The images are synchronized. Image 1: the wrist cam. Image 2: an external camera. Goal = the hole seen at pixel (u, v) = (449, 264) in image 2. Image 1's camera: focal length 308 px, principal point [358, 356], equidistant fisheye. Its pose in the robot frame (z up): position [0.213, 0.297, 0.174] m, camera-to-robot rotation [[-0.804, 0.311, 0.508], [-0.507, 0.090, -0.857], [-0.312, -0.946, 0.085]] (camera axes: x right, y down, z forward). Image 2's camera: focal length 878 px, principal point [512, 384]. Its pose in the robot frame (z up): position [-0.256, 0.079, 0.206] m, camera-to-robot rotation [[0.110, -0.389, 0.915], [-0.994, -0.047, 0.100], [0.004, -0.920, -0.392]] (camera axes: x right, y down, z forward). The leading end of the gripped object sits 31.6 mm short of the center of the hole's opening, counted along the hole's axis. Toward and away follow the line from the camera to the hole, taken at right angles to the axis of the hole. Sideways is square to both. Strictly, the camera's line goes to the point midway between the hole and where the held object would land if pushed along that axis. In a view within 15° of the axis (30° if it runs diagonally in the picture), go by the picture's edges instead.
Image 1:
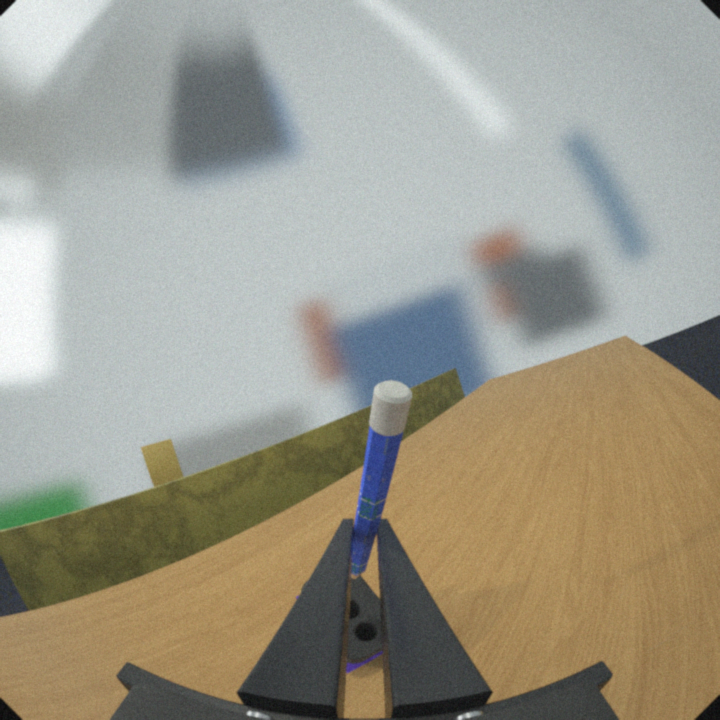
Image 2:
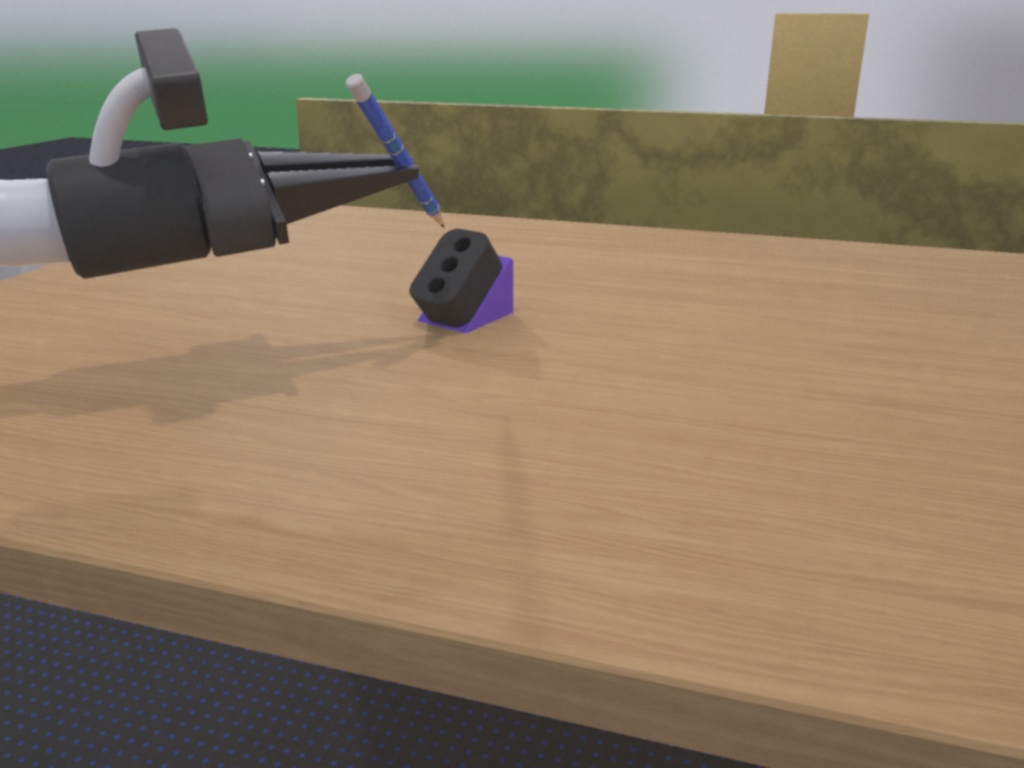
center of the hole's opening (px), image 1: [349, 609]
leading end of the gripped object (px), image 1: [353, 579]
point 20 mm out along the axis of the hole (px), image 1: [349, 601]
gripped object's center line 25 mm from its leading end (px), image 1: [357, 562]
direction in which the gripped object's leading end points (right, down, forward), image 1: [-0.09, 0.88, 0.46]
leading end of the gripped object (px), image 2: [443, 227]
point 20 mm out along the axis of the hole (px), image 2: [437, 245]
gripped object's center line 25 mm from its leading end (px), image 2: [428, 203]
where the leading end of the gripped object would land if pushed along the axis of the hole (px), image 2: [462, 257]
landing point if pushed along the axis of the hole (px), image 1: [352, 595]
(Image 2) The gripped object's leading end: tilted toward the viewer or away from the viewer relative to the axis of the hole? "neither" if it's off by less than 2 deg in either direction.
away
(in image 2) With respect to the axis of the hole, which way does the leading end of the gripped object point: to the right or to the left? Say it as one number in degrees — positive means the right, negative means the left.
-0.1
